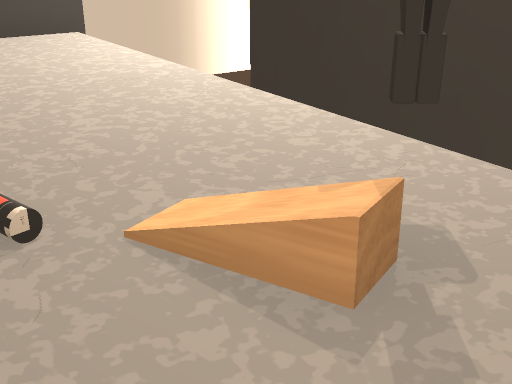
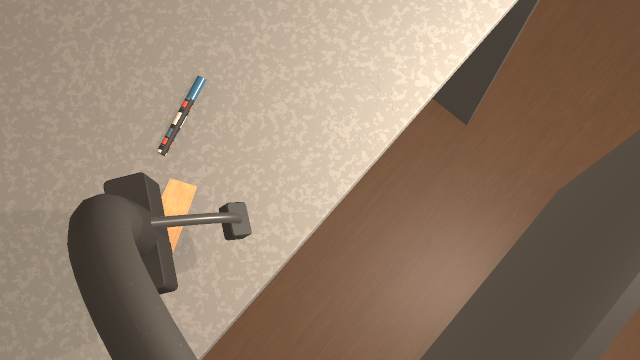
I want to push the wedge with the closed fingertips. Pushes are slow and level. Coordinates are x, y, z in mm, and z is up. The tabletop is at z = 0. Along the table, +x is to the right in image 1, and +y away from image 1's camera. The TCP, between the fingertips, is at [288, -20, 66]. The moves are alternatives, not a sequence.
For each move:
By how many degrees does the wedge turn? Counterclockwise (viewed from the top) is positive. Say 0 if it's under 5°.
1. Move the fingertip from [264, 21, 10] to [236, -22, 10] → 23
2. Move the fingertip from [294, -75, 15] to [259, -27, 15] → 11
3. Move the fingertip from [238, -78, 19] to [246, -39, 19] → 17
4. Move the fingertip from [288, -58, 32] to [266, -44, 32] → 0
